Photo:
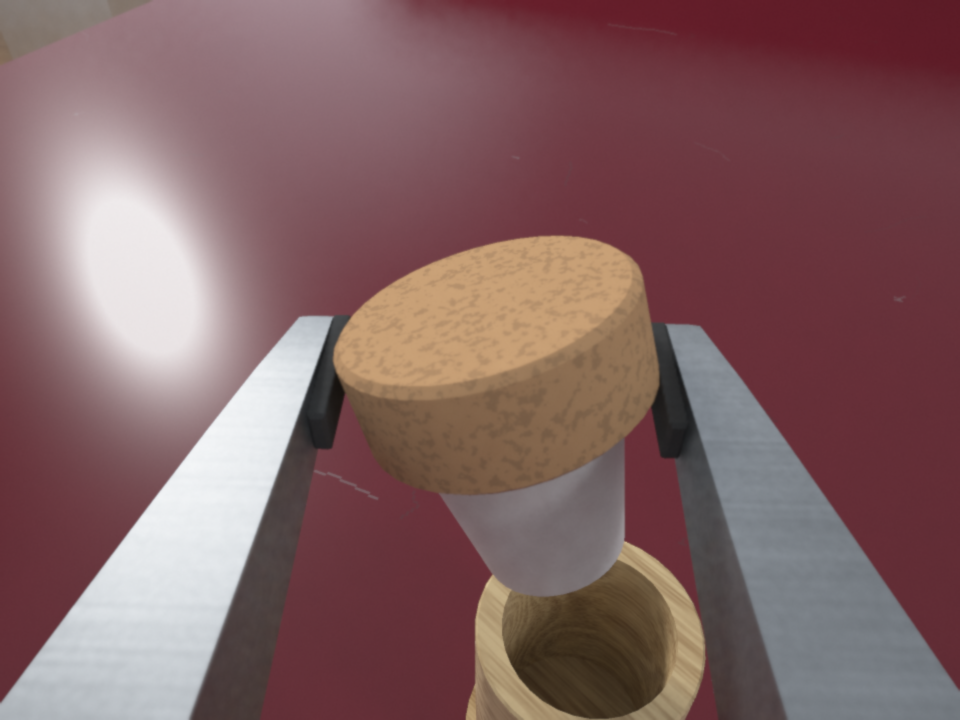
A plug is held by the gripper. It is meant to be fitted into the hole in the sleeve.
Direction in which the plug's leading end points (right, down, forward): [0.26, 0.84, 0.48]
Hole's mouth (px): (589, 628)

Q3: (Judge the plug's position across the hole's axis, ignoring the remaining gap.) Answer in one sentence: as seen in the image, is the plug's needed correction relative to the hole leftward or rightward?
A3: Its needed correction is rightward.
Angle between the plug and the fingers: 102 deg

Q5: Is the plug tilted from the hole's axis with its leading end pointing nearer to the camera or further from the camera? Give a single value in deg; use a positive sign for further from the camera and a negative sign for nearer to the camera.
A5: -9

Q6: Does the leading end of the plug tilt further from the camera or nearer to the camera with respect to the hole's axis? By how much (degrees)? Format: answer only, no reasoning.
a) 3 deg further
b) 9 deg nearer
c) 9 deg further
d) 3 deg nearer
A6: b

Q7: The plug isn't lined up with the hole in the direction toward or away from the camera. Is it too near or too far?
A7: Too far

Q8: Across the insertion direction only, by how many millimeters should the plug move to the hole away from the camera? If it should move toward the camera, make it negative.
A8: -3.4 mm
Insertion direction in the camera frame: [0.00, 0.73, 0.68]
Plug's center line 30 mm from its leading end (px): (501, 367)

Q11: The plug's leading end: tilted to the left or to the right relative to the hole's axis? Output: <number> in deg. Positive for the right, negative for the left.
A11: 18
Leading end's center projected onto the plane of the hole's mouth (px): (547, 598)
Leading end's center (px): (554, 540)
